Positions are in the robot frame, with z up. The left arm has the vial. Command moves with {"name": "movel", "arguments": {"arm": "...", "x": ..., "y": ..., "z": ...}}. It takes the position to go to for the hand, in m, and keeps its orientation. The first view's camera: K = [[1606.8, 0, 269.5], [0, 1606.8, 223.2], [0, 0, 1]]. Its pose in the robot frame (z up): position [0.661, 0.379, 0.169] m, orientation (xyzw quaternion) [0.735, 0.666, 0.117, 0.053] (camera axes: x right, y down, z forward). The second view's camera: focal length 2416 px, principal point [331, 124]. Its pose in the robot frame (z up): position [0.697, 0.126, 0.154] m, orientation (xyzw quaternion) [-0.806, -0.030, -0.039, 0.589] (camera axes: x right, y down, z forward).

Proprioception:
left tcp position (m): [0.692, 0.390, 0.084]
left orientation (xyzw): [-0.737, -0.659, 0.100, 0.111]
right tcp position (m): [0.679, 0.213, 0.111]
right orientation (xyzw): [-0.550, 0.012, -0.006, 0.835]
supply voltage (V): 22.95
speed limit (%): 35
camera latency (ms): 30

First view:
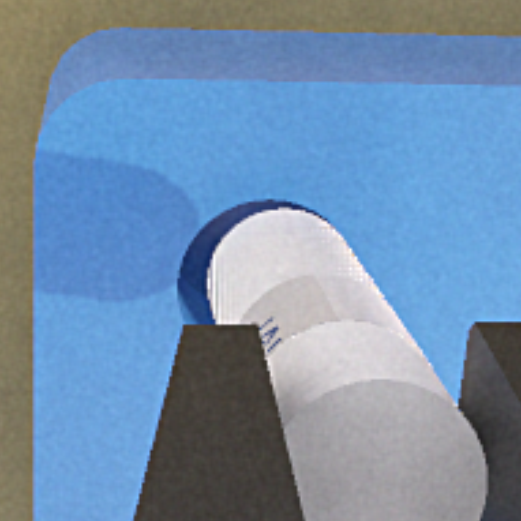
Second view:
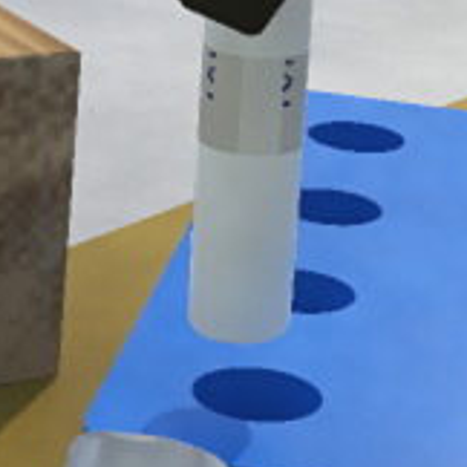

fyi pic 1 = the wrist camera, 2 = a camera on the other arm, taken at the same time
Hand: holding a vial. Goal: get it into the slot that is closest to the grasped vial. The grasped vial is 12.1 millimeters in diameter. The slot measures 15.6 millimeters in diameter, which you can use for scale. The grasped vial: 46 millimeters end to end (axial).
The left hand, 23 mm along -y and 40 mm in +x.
{"name": "movel", "arguments": {"arm": "left", "x": 0.732, "y": 0.367, "z": 0.084}}

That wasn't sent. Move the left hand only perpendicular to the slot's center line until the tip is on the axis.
{"name": "movel", "arguments": {"arm": "left", "x": 0.695, "y": 0.389, "z": 0.084}}
